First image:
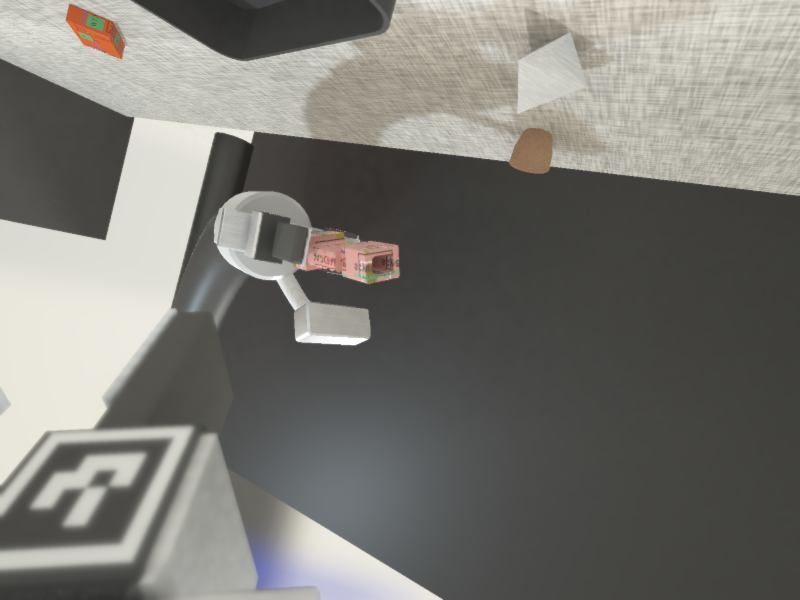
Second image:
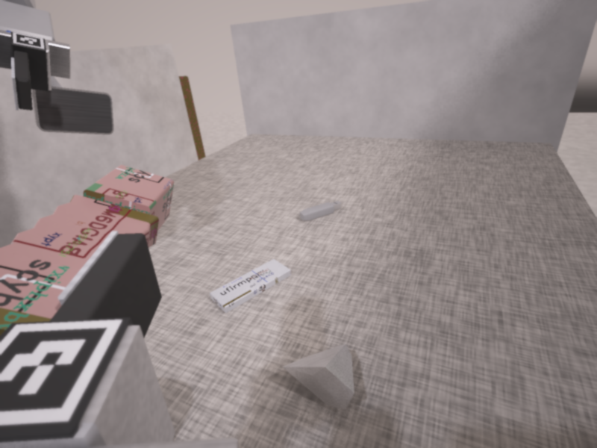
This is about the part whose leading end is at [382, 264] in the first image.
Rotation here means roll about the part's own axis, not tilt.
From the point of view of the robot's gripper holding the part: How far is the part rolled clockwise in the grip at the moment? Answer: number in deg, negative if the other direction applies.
18

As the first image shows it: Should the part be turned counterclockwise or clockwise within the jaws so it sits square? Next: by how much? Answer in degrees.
18° clockwise
